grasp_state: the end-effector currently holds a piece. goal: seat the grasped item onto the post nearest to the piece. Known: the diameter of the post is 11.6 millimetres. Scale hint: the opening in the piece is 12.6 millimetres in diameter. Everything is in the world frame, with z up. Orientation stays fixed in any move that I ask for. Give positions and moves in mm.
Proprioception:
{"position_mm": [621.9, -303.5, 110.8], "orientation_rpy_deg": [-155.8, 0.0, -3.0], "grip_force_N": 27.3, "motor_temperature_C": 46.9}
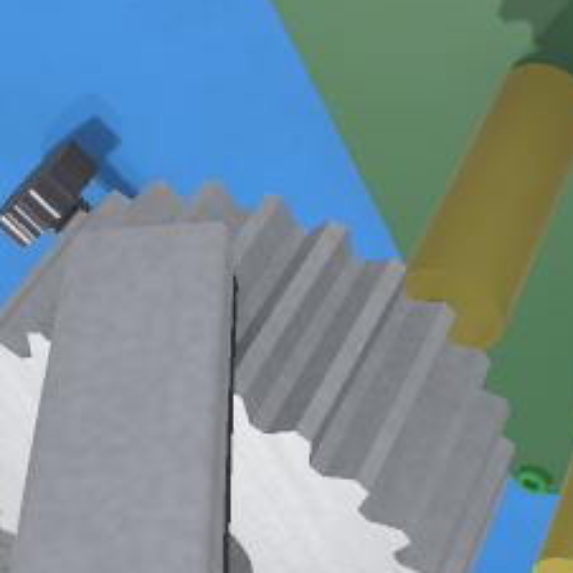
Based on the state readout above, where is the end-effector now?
[621.9, -303.5, 110.8]
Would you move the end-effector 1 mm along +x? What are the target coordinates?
[622.9, -303.5, 110.8]
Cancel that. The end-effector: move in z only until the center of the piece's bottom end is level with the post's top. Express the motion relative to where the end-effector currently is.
[0.0, 0.0, -20.1]
